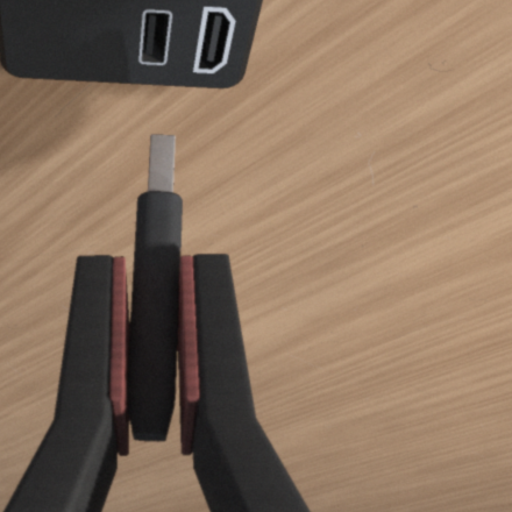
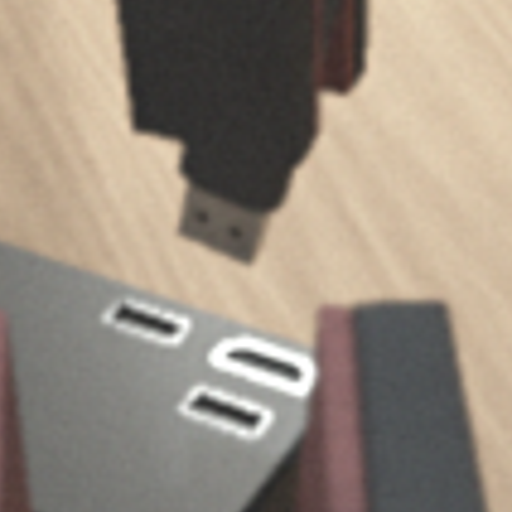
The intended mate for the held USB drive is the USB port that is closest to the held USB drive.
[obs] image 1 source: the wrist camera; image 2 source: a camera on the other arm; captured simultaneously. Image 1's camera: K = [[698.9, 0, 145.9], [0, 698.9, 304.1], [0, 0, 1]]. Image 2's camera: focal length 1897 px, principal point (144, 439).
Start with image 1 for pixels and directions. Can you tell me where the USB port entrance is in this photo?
(155, 38)
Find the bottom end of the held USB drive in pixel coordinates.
(162, 151)
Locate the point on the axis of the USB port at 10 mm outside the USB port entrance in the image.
(155, 70)
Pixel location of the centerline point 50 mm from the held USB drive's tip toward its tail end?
(150, 419)
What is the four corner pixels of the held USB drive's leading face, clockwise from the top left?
(150, 133), (175, 134), (174, 167), (151, 166)
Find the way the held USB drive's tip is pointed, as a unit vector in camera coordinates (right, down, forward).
[0.05, -0.95, 0.31]
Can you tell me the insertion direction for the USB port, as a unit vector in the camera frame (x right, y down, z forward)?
[-0.01, -0.85, 0.52]
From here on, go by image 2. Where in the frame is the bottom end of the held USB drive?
(219, 242)
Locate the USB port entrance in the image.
(226, 412)
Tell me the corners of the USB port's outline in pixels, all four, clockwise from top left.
(199, 389), (269, 415), (253, 435), (183, 409)
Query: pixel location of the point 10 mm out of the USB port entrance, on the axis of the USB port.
(223, 364)
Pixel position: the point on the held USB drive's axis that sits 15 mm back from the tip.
(235, 168)
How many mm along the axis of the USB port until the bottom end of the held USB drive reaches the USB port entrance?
32.6 mm
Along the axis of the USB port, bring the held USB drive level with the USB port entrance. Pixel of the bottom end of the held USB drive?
(226, 408)
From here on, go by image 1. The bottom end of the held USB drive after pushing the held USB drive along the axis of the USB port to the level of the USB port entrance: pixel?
(159, 37)
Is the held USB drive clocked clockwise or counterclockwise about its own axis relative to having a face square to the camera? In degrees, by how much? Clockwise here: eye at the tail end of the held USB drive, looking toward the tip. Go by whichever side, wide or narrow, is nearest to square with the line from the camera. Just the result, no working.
counterclockwise, 1°
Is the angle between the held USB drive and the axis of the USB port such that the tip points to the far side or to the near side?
near side
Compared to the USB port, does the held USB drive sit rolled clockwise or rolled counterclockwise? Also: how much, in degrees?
counterclockwise, 5°
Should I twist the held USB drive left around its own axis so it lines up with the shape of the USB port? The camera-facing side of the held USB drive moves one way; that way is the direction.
no
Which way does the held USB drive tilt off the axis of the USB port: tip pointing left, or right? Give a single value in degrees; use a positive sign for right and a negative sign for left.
4
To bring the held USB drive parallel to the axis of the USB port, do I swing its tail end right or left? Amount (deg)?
right, 4°
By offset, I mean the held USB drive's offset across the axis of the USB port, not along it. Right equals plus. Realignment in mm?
-0.9 mm
